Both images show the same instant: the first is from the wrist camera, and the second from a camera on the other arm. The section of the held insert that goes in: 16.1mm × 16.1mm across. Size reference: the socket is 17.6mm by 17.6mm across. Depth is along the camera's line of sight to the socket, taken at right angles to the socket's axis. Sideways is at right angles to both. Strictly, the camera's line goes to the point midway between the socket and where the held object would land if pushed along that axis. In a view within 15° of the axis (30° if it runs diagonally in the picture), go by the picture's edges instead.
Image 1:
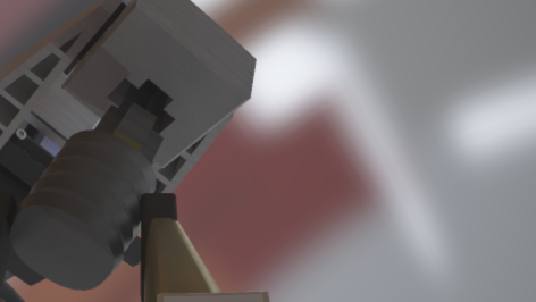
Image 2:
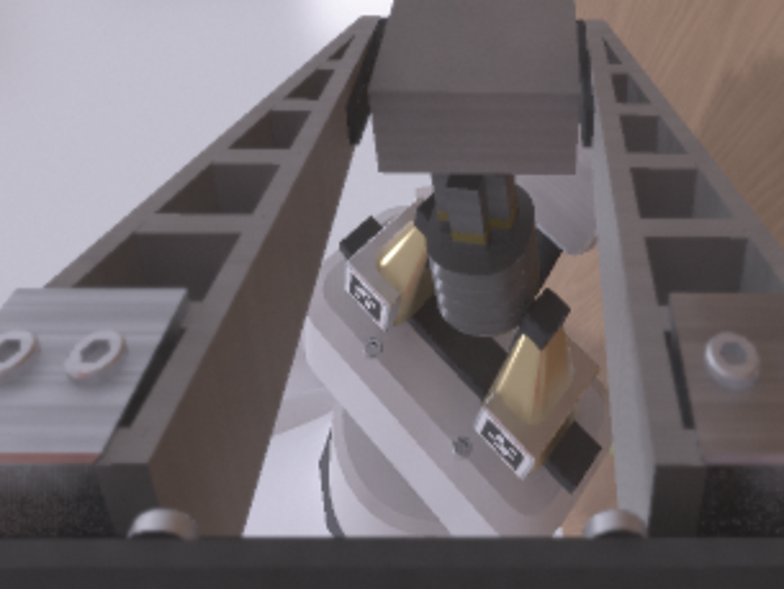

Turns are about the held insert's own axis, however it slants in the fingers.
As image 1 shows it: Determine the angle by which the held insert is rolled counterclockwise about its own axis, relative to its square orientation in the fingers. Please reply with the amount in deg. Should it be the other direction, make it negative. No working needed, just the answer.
-28
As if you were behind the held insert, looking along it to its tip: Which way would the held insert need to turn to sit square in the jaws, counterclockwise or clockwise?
counterclockwise
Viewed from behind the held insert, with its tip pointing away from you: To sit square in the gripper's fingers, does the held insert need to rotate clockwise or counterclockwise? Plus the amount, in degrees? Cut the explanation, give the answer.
counterclockwise, 28°
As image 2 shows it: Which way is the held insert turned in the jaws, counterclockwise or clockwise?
counterclockwise
